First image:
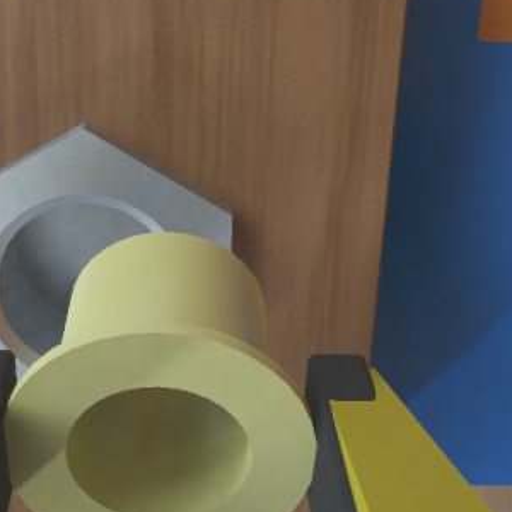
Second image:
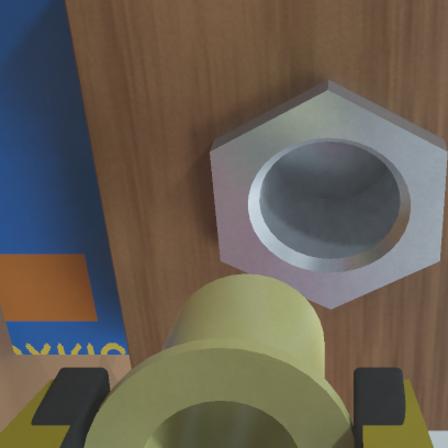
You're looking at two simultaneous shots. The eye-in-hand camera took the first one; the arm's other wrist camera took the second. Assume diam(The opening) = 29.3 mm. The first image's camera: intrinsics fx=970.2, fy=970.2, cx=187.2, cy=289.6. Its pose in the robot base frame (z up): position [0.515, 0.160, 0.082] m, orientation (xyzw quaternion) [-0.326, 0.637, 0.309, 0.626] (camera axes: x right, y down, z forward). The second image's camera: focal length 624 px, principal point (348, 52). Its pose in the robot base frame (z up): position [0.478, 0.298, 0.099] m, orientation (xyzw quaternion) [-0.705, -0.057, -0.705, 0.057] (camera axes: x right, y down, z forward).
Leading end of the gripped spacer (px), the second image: (247, 345)
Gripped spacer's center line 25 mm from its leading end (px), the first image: (159, 447)
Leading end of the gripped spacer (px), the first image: (167, 314)

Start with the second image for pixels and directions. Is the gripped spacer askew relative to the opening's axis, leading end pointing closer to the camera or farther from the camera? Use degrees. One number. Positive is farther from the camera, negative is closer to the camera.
14

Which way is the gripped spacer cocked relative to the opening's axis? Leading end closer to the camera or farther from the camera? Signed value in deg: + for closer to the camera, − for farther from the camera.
-14
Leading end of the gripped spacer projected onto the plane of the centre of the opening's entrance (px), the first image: (167, 248)

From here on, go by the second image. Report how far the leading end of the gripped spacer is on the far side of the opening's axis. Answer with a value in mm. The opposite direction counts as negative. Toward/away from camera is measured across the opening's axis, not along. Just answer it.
9.5
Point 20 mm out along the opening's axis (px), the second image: (326, 278)
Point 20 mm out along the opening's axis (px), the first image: (74, 344)

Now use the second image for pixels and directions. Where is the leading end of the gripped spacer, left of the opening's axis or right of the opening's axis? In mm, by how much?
Left, 12.2 mm

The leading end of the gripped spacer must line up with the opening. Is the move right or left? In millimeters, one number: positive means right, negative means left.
12.2
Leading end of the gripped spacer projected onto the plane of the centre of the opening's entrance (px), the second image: (266, 239)
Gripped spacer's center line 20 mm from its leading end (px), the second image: (229, 435)
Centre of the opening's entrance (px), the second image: (329, 208)
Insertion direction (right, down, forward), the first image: [-0.02, -0.37, 0.93]
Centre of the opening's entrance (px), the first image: (85, 293)
